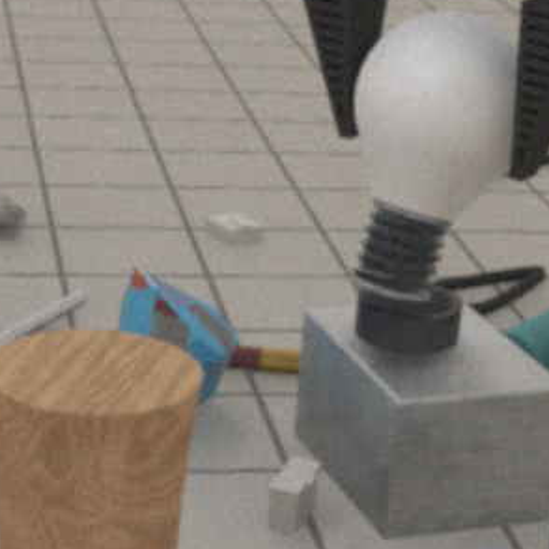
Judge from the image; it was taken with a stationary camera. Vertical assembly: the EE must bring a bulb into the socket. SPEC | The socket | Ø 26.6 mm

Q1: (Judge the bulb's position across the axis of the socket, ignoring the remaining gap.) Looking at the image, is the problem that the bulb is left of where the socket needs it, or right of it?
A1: It's left of it.
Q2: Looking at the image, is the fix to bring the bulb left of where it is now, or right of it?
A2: The fix is to bring it right.
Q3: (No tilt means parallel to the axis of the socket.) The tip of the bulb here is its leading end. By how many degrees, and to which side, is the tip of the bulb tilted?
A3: 11° to the left
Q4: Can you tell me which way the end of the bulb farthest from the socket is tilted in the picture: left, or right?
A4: Right
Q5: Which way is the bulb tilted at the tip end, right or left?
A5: Left
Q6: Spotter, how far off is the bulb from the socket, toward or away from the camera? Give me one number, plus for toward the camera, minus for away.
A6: +4.2 mm
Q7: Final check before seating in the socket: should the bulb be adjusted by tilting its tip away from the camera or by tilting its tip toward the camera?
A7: It should be adjusted by tilting its tip 12° away from the camera.
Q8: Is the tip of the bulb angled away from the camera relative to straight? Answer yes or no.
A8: no
